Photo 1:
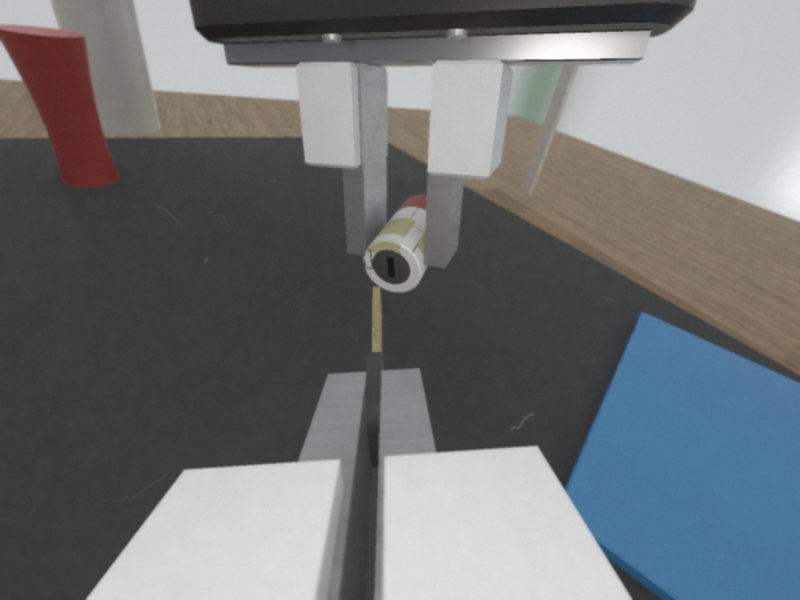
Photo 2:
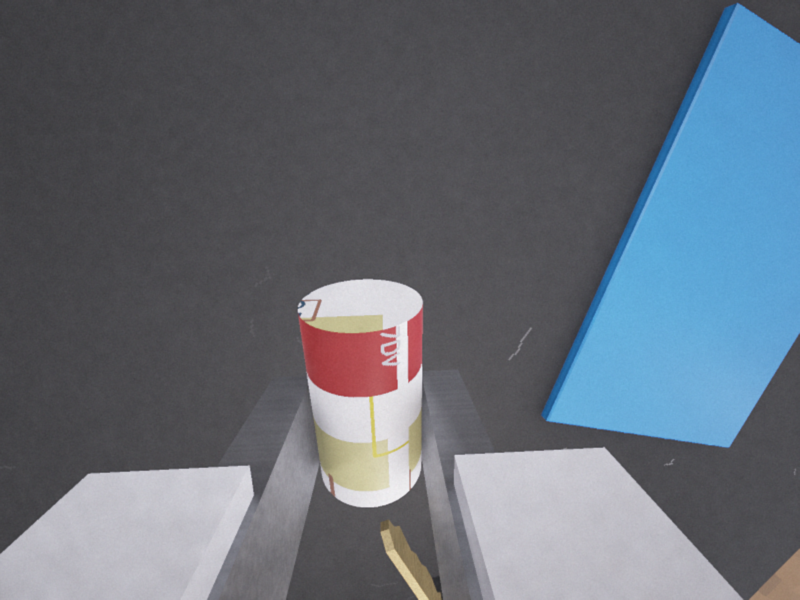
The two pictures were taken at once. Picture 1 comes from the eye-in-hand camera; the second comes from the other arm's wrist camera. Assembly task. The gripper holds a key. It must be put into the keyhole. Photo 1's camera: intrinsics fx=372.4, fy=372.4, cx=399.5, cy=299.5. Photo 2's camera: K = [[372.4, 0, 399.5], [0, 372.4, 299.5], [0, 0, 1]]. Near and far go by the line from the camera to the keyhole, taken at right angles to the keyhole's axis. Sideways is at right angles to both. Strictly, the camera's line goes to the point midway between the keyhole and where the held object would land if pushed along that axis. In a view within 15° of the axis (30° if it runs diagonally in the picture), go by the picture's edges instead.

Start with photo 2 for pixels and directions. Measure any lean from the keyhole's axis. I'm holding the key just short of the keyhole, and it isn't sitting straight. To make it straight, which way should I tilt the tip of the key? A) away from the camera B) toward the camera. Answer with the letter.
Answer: B

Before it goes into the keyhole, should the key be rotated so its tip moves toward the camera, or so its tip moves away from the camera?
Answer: It should be rotated so its tip moves toward the camera.

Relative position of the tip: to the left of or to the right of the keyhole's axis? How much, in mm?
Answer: right, 2.0 mm

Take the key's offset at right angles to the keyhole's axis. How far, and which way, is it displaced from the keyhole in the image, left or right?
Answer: 2.0 mm right

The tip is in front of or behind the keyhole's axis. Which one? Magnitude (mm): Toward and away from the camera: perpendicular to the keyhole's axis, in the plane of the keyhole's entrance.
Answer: in front, 2.3 mm

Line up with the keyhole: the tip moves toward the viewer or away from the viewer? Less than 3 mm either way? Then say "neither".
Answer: neither

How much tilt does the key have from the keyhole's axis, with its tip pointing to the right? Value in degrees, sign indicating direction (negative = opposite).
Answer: -23

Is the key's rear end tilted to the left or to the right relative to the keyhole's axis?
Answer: right
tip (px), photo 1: (377, 292)
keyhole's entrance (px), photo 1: (391, 267)
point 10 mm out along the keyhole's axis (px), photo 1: (379, 284)
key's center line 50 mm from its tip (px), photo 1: (377, 439)
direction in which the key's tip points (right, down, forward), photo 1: [-0.05, -0.58, 0.81]
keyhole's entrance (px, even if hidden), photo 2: (371, 464)
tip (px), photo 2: (384, 525)
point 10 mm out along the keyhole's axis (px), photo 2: (373, 496)
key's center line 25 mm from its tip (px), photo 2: (426, 588)
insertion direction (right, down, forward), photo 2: [-0.02, -0.91, -0.42]
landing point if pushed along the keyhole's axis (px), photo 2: (381, 472)
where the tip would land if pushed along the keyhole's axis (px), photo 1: (396, 263)

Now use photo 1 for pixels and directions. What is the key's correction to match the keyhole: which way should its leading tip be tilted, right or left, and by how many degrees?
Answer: Right, 18 degrees

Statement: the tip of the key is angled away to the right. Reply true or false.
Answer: false
